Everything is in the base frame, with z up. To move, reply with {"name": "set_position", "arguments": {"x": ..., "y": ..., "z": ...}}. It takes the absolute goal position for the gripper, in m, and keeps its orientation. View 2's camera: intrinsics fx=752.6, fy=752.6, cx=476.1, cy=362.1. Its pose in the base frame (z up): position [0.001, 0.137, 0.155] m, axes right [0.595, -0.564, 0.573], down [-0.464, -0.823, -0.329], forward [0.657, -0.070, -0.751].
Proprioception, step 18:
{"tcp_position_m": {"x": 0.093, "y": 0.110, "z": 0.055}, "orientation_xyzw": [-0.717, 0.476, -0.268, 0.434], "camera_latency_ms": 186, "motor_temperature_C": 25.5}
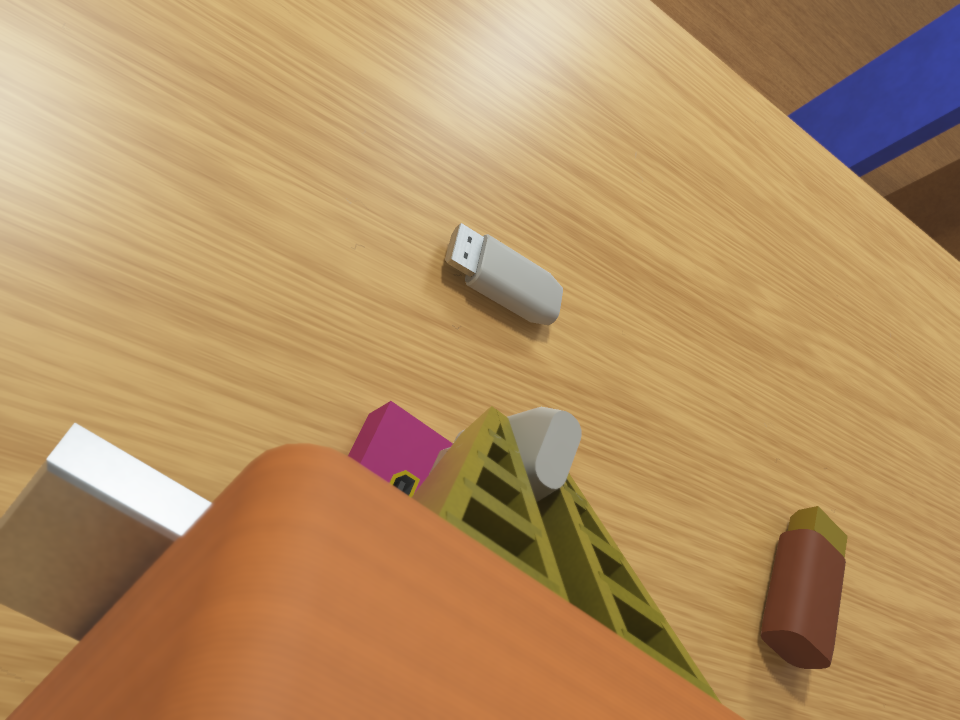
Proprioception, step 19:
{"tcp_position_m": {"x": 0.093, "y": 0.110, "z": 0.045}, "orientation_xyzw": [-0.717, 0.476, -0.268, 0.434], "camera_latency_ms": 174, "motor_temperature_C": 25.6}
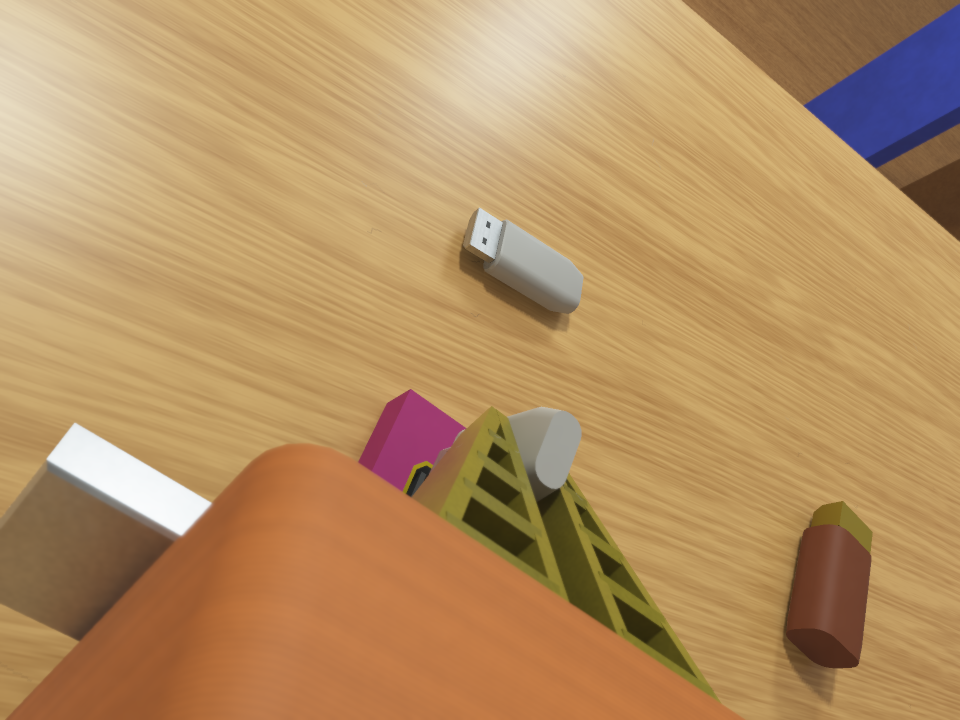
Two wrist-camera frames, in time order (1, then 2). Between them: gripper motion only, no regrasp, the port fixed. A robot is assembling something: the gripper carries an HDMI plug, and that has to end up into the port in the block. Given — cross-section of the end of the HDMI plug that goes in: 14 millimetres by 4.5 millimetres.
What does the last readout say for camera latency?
174 ms

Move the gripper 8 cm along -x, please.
{"name": "set_position", "arguments": {"x": 0.013, "y": 0.110, "z": 0.045}}

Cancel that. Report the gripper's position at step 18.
{"x": 0.093, "y": 0.110, "z": 0.055}
